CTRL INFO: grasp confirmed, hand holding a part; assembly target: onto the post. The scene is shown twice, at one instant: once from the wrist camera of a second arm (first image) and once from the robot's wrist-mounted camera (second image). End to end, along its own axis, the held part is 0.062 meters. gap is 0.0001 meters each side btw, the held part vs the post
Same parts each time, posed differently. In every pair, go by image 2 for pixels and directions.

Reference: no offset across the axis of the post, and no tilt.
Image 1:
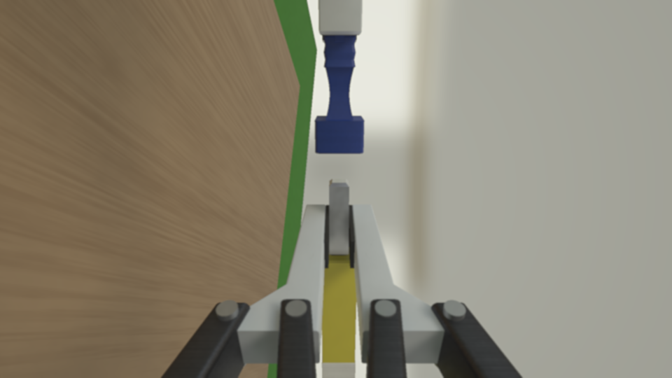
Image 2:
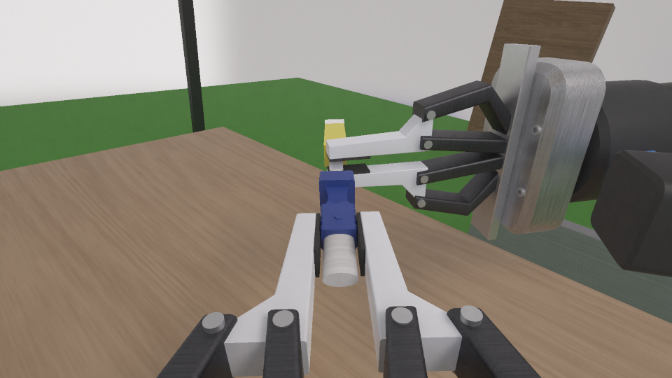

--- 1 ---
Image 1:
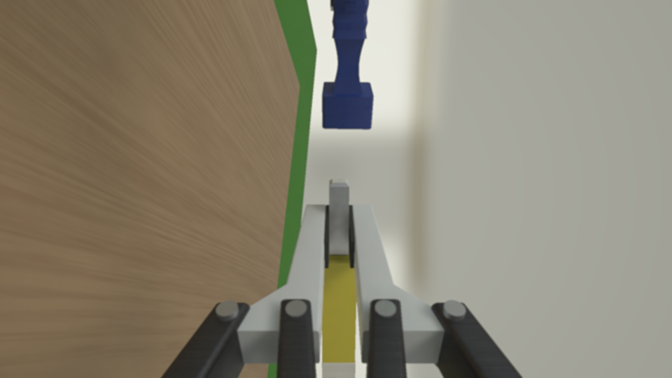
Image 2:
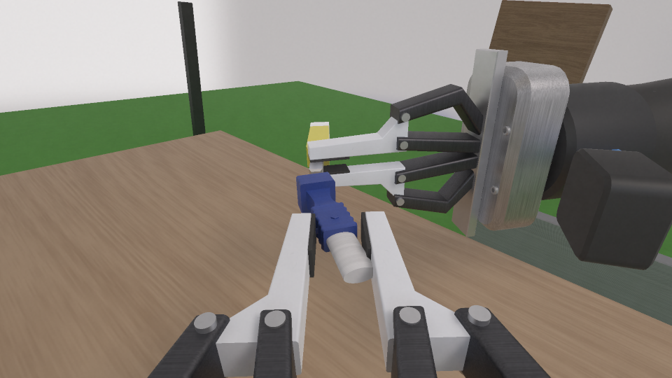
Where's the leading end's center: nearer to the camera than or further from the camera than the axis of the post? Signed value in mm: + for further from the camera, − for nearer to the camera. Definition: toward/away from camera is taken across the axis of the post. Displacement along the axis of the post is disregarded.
-2

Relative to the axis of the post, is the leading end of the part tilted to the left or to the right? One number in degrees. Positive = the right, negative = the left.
-15

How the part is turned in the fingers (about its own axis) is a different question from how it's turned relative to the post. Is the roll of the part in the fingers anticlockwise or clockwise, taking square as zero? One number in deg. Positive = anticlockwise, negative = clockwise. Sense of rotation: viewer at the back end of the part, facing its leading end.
0

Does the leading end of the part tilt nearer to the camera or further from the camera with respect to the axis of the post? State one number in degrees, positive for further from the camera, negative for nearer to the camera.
3
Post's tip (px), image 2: [315, 175]

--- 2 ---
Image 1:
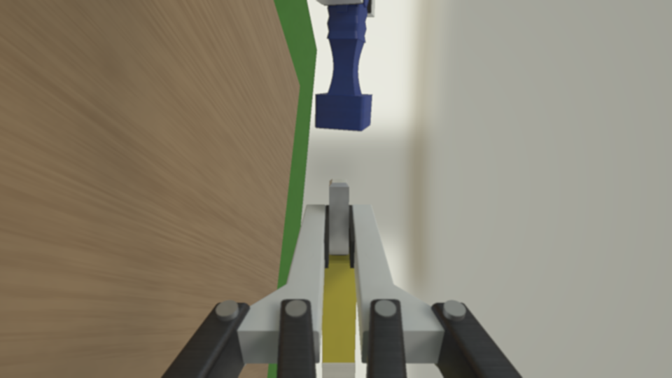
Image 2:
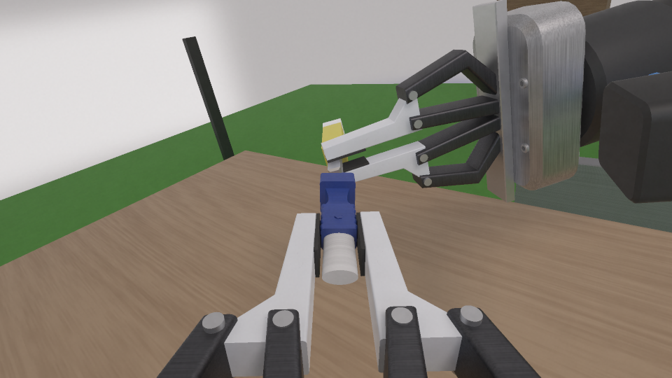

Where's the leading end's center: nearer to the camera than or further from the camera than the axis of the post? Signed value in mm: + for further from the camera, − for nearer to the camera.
-2

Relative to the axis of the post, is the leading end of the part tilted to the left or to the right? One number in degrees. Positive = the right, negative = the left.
0

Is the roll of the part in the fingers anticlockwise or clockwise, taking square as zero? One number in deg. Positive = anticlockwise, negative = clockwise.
-1

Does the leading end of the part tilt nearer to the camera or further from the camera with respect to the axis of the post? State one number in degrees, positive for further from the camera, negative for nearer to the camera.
2
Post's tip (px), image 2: [335, 174]

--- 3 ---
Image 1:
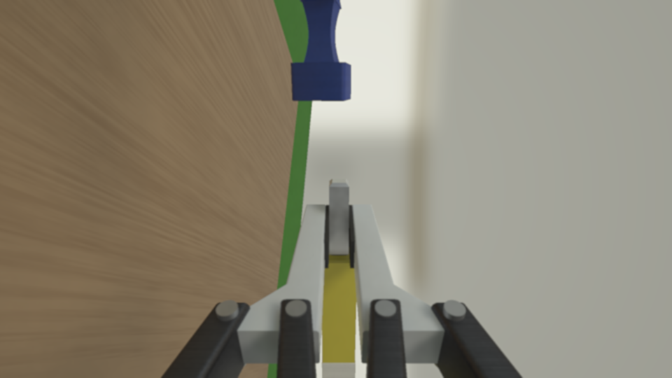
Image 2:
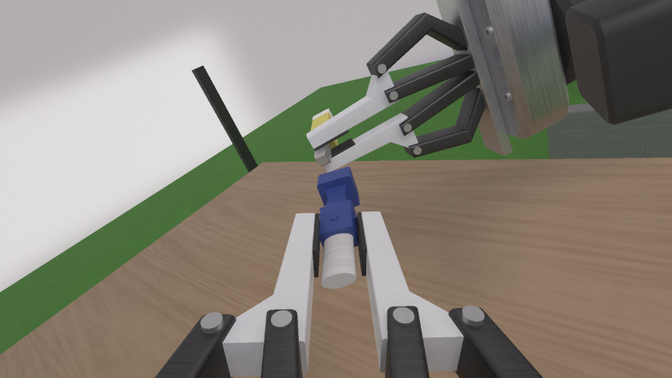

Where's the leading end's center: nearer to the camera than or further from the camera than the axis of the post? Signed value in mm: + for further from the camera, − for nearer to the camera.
1

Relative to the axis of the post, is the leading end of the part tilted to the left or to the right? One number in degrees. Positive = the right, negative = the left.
1

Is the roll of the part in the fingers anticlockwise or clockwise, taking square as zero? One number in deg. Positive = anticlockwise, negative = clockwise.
17

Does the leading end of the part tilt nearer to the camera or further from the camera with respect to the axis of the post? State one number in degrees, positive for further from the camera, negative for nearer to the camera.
-1
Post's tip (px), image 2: [322, 160]

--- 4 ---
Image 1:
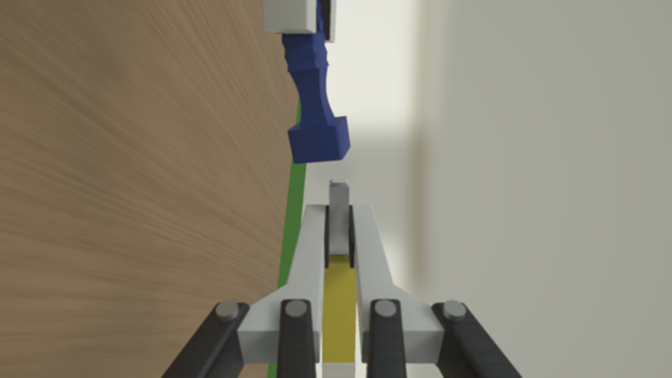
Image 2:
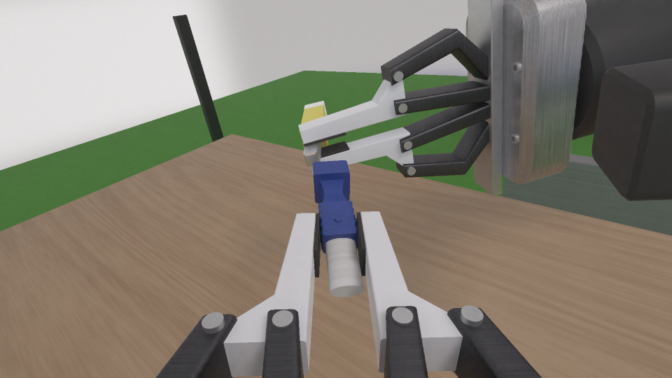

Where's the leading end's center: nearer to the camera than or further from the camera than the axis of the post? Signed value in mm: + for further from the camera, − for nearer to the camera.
3

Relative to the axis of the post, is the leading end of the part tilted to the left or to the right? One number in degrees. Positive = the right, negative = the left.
-5

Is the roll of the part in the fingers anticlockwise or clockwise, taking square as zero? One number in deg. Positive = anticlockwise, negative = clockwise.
0

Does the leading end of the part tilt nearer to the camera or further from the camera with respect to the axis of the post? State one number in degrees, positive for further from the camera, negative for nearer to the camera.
-7
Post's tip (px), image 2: [311, 159]

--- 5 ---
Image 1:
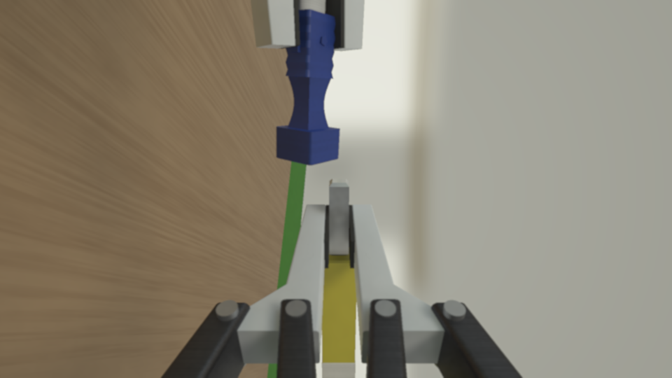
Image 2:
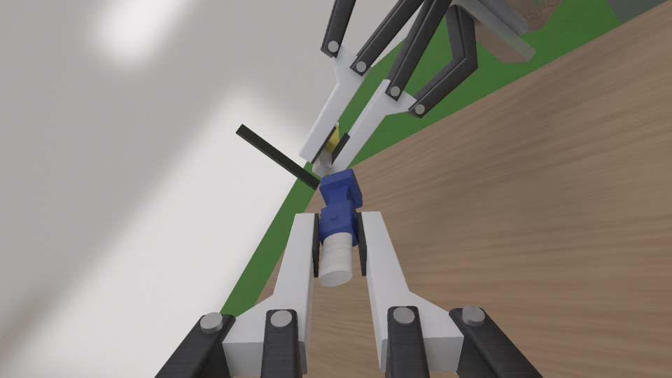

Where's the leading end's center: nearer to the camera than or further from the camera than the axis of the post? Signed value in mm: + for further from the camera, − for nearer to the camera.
4

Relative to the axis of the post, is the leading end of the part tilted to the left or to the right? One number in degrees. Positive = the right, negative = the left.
3

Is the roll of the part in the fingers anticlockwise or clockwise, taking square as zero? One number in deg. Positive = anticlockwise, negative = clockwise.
19

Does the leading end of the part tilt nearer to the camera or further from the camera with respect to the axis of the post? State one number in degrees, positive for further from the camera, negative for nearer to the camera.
1
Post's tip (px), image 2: [321, 170]
